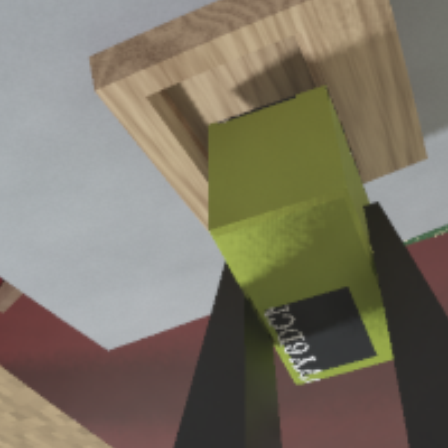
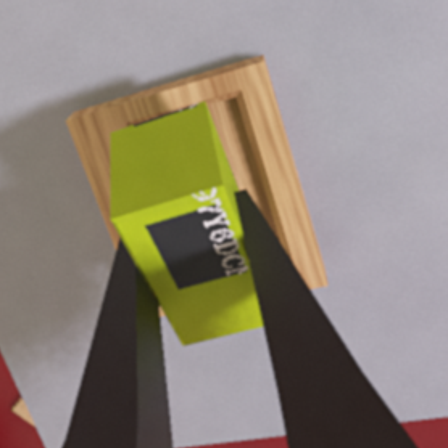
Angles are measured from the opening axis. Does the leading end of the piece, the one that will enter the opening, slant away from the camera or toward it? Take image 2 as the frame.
toward

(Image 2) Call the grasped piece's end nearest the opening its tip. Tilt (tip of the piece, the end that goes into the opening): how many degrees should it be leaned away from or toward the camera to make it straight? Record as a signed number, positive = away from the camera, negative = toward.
15°

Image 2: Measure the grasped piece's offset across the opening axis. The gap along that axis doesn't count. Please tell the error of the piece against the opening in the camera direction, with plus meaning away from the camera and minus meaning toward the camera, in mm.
-5.8 mm

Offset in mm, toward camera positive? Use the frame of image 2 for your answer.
5.8 mm

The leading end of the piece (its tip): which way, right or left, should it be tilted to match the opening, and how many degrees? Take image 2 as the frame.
Right, 15°

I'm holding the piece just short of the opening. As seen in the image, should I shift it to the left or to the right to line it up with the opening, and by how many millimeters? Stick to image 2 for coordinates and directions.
To the right, 7.1 mm

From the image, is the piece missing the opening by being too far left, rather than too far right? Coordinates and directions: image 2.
Yes
